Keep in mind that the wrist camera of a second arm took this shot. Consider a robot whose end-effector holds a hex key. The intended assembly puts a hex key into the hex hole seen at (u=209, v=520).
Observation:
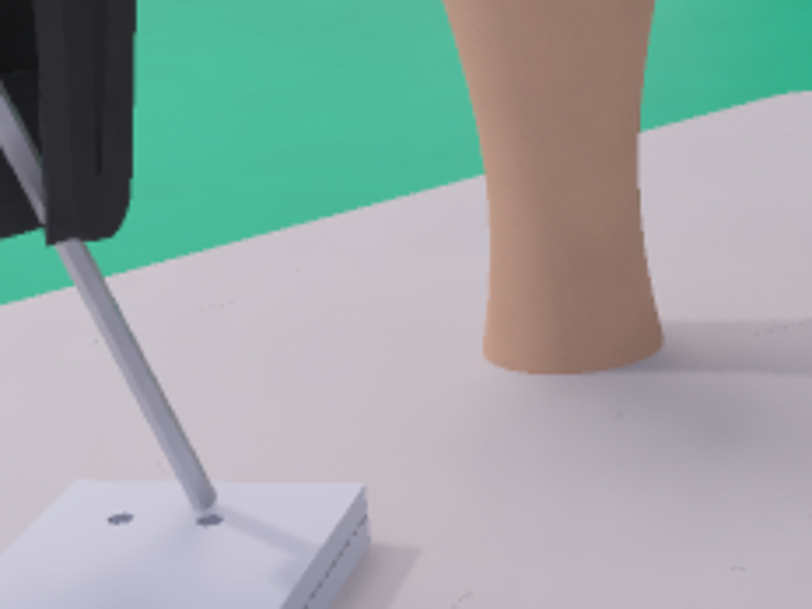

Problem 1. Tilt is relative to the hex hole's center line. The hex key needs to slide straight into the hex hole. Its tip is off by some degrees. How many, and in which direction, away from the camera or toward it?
6 degrees, away from the camera.
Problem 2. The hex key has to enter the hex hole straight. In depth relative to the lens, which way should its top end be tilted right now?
Away from the lens
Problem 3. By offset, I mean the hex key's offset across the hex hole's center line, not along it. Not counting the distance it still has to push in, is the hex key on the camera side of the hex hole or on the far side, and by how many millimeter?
On the far side, 4.3 mm.
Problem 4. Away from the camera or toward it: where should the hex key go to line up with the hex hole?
Toward it
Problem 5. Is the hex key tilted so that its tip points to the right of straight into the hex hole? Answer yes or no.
yes
